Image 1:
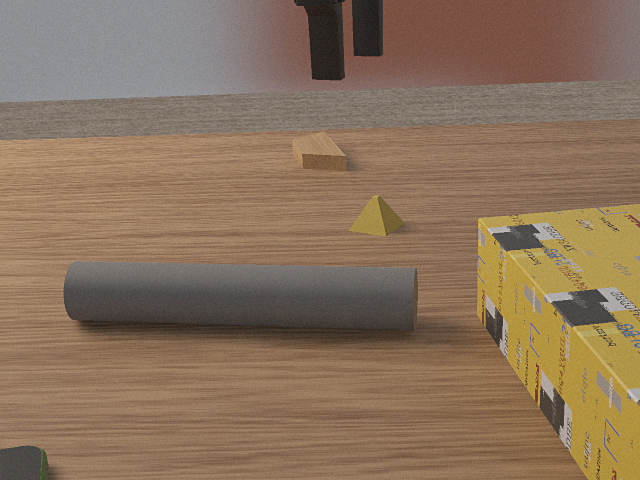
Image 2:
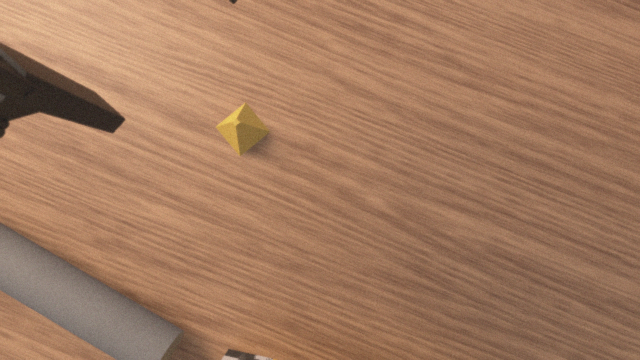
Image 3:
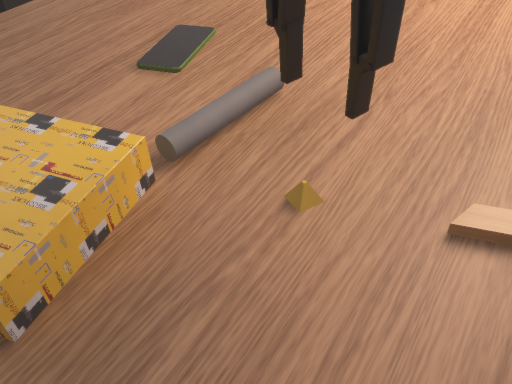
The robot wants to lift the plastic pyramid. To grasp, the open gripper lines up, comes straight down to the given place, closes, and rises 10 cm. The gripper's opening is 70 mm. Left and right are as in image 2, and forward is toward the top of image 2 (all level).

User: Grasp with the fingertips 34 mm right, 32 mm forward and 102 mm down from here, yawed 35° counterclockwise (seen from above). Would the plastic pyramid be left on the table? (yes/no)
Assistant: yes
